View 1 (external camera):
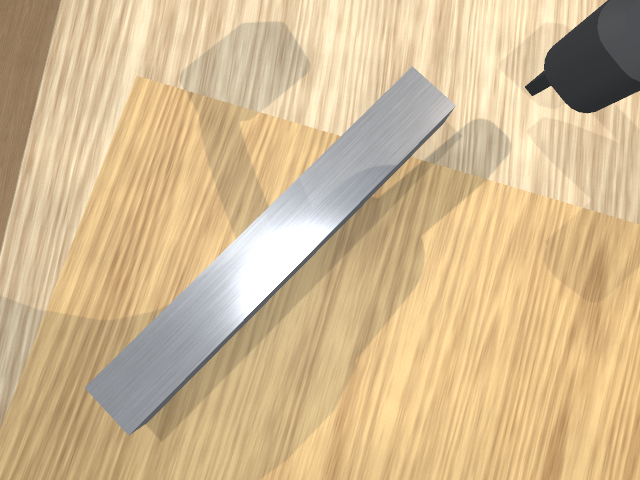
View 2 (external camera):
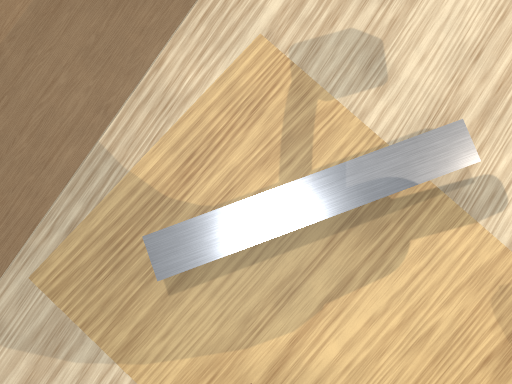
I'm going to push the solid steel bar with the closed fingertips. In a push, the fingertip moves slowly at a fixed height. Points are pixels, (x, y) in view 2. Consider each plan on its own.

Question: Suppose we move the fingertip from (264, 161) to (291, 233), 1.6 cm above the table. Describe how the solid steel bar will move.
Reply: It slides, and turns counterclockwise by about 20° (seen from above).

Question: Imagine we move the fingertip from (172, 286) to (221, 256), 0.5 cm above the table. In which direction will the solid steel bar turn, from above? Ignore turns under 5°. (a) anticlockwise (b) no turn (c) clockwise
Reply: b

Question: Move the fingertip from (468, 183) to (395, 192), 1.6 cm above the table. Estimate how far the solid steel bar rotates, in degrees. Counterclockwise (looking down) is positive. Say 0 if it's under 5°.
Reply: 0

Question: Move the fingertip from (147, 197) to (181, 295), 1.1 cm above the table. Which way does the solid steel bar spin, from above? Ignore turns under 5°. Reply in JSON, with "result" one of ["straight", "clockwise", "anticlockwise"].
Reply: {"result": "anticlockwise"}

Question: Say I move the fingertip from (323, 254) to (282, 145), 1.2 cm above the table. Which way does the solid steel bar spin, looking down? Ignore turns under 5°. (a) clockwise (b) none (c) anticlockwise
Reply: a

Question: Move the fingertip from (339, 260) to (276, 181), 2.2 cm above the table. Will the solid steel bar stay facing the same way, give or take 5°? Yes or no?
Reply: No

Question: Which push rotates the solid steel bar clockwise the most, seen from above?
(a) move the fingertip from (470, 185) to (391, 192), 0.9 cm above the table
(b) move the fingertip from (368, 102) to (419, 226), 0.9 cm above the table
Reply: (b)

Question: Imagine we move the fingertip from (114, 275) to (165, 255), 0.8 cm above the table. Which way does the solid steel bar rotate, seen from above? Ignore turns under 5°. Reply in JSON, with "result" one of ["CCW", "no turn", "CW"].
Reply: {"result": "no turn"}

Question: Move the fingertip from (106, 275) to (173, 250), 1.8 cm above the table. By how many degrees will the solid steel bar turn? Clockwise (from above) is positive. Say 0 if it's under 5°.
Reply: 0
